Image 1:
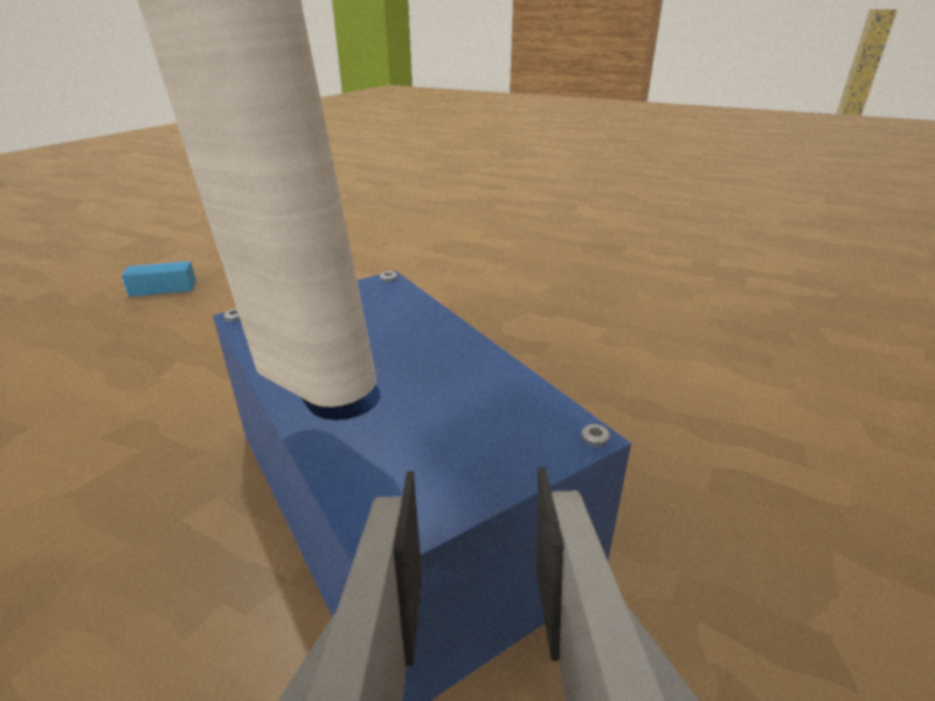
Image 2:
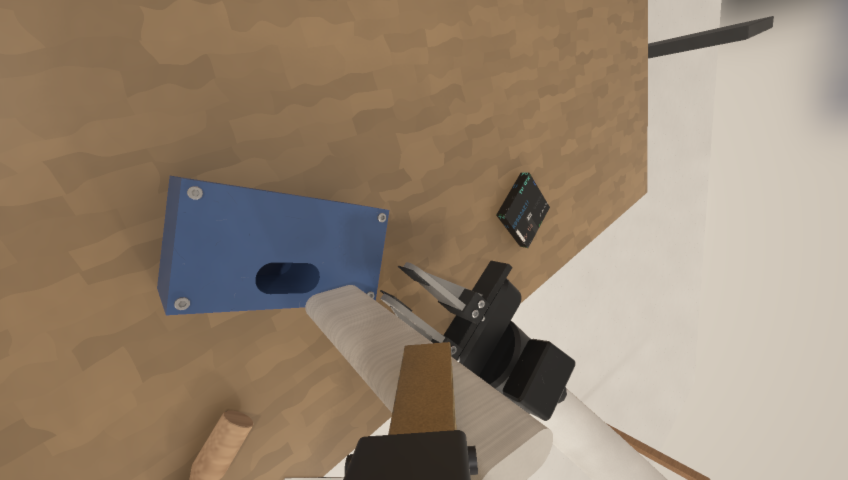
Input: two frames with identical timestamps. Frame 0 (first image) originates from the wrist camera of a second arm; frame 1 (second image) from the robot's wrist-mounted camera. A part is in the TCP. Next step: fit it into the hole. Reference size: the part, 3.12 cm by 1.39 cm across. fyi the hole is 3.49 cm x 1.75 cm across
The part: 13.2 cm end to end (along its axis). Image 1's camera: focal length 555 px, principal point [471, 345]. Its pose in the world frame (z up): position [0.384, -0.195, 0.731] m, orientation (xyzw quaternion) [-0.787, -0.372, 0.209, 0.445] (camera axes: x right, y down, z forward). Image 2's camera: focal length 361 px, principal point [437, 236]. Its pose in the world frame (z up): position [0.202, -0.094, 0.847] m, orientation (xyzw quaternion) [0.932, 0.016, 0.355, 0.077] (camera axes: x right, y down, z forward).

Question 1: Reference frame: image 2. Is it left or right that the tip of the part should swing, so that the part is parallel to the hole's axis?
Left

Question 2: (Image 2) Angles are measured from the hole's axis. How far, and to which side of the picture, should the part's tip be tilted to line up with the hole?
5° to the left

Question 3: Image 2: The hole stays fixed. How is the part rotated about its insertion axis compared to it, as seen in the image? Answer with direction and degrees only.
counterclockwise 16 degrees

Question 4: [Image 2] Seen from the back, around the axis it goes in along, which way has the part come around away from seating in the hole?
Counterclockwise

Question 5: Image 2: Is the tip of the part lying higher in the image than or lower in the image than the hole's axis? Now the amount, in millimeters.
Lower, 12.8 mm

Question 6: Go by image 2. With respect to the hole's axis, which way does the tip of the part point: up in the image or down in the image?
Up

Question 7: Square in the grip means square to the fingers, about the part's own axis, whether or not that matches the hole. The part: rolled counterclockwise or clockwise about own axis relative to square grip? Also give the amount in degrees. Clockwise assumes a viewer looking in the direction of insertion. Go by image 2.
Clockwise, 1°
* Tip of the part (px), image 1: [314, 372]
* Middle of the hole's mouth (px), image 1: [330, 380]
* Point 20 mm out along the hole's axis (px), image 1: [319, 309]
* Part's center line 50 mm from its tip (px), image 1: [244, 107]
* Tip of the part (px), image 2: [333, 301]
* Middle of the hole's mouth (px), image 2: [289, 278]
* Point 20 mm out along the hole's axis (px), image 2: [303, 287]
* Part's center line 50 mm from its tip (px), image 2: [375, 339]
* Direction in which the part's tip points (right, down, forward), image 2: [-0.60, -0.20, 0.78]
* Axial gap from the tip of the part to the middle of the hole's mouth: 16.8 mm
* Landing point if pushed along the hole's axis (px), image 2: [321, 292]
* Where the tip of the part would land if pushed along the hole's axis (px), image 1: [325, 435]

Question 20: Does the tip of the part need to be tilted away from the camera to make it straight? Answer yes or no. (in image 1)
yes

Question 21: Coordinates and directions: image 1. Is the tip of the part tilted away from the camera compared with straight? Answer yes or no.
no

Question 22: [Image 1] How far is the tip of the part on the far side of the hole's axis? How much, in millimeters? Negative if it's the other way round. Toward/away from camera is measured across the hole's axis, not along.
-21.3

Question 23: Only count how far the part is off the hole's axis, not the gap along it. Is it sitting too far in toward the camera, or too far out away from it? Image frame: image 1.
Too far in toward the camera
